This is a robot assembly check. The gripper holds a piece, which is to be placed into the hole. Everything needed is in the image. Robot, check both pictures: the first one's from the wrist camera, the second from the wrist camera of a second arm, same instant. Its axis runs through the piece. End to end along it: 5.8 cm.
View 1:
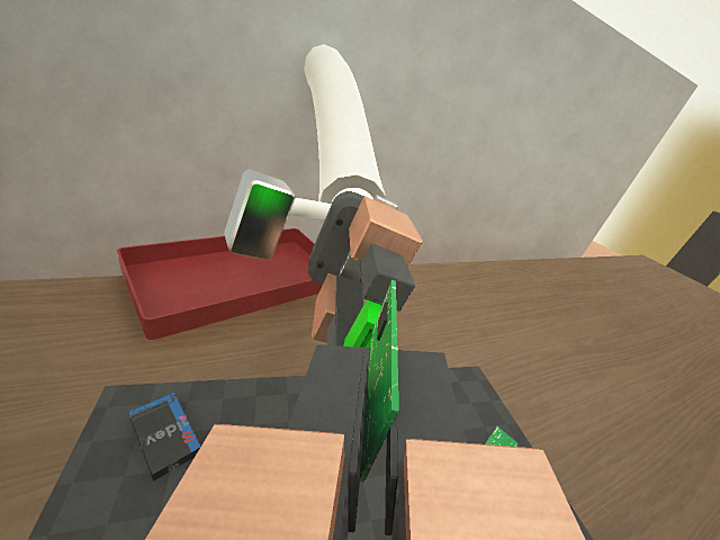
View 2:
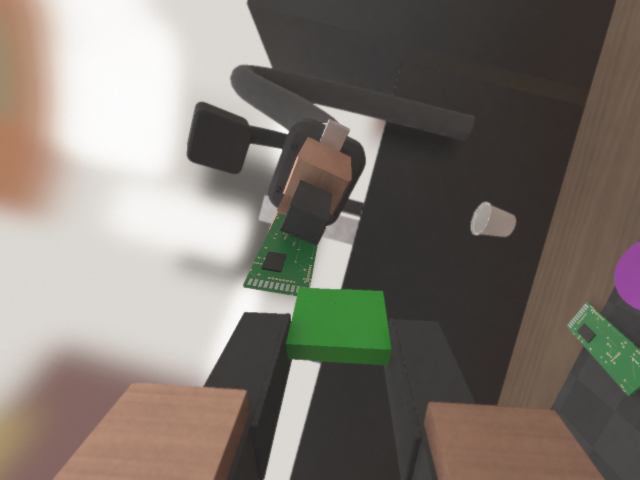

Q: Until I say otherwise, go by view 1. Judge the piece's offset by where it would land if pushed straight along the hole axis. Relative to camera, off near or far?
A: Near
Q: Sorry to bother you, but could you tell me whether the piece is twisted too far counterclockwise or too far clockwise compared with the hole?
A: Counterclockwise
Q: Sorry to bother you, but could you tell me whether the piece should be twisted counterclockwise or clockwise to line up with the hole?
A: Clockwise
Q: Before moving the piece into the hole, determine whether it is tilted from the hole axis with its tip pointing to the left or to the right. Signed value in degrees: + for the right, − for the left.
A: 0.0
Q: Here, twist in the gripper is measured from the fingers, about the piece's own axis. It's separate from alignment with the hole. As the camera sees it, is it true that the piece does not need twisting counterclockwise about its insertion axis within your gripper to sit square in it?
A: No
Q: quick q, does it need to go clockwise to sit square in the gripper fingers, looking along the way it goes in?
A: no
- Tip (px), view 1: (383, 307)
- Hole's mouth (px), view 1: (359, 351)
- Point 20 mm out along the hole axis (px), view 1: (354, 388)
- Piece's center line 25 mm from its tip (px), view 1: (381, 349)
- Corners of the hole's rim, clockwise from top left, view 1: (370, 328), (375, 330), (349, 373), (345, 371)
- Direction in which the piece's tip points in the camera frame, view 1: [0.06, -0.42, 0.91]
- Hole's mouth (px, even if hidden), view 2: (340, 296)
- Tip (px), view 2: (275, 291)
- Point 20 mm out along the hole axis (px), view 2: (341, 263)
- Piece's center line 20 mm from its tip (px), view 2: (286, 259)
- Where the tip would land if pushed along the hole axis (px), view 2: (275, 292)
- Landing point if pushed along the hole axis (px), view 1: (383, 307)
